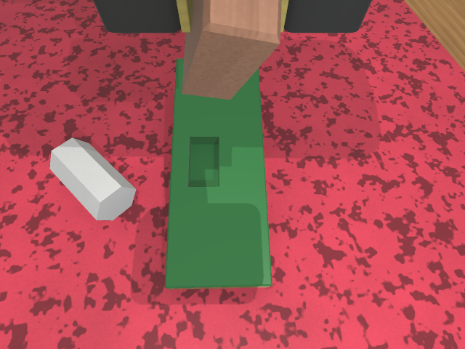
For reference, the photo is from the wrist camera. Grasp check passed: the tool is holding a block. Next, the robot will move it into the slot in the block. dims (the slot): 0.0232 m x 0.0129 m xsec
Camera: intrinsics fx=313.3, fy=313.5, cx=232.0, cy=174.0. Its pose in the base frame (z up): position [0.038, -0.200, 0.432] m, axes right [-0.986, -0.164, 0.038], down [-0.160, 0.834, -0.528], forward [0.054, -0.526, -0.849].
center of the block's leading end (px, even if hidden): (208, 52)
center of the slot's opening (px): (204, 160)
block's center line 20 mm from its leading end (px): (228, 3)
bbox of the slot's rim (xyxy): [188, 136, 219, 186]
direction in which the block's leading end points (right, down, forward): [-0.25, 0.04, 0.97]
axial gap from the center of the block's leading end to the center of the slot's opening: 65.0 mm
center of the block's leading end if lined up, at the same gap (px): (192, 51)
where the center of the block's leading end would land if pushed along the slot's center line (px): (212, 161)
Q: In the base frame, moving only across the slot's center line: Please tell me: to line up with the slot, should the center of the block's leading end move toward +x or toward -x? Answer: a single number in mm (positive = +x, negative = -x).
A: 3.6
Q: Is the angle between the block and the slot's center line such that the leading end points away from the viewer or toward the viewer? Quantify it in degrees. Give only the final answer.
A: away, 19°
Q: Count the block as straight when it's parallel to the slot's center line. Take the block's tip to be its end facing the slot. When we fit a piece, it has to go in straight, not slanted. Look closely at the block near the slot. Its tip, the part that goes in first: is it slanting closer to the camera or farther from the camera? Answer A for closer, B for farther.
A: B
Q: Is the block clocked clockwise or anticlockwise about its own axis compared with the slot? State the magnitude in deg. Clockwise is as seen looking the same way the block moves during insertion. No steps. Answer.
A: clockwise, 1°
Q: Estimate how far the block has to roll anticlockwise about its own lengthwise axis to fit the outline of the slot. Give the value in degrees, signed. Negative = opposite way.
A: 1
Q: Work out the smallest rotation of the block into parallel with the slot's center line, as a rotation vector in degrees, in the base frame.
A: [15, 15, -2]
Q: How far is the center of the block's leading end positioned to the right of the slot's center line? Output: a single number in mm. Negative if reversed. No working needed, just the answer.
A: 3.6
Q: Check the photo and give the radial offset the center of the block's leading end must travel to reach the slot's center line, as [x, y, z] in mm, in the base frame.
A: [3.6, 0.6, 0.0]
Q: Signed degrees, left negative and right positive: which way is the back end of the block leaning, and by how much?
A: +10°
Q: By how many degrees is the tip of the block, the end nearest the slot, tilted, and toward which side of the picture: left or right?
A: 10° to the left
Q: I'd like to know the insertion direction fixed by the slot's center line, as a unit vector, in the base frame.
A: [0.04, -0.19, -0.98]
